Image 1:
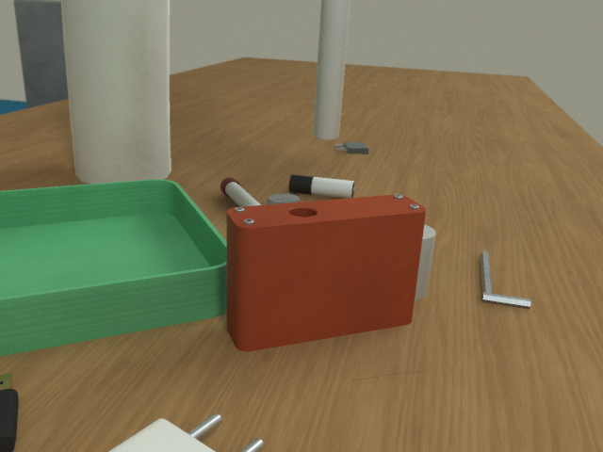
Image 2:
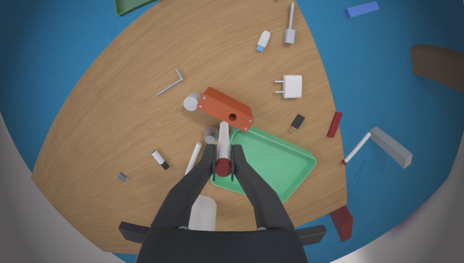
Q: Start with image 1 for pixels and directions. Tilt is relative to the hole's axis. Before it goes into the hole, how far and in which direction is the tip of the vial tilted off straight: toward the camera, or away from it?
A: 4° away from the camera
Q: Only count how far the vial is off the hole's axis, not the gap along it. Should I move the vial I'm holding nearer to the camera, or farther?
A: I should move it nearer.
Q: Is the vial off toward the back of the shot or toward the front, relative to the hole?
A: Toward the back
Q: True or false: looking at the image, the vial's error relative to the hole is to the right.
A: True
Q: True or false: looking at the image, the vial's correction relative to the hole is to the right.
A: False
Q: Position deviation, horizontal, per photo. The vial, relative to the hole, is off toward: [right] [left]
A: Right
